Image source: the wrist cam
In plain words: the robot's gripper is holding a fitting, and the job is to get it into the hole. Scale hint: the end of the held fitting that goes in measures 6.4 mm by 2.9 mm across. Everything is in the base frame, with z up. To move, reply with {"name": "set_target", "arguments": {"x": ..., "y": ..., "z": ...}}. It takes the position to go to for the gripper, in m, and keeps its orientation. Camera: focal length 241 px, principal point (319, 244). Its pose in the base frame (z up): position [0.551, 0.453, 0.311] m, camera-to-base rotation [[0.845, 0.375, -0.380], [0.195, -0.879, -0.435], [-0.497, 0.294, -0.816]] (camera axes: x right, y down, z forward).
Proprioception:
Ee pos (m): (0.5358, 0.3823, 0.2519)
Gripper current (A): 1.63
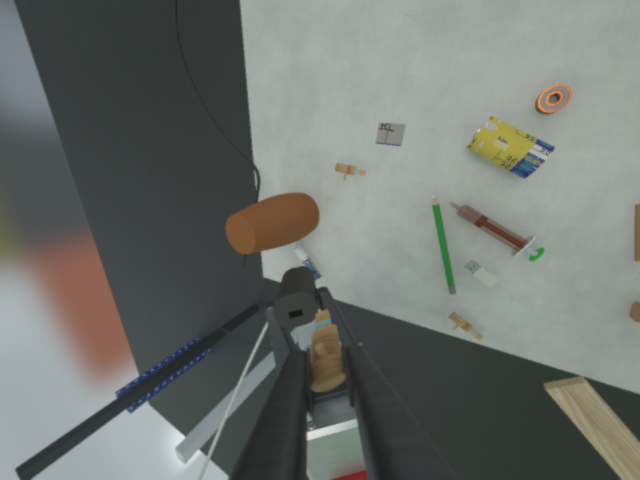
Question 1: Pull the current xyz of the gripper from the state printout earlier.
(0.5358, 0.3823, 0.2519)

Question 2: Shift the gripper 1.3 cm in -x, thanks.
{"name": "set_target", "arguments": {"x": 0.5228, "y": 0.3823, "z": 0.2519}}

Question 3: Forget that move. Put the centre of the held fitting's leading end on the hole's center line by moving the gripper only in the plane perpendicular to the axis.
{"name": "set_target", "arguments": {"x": 0.5260, "y": 0.3751, "z": 0.2599}}
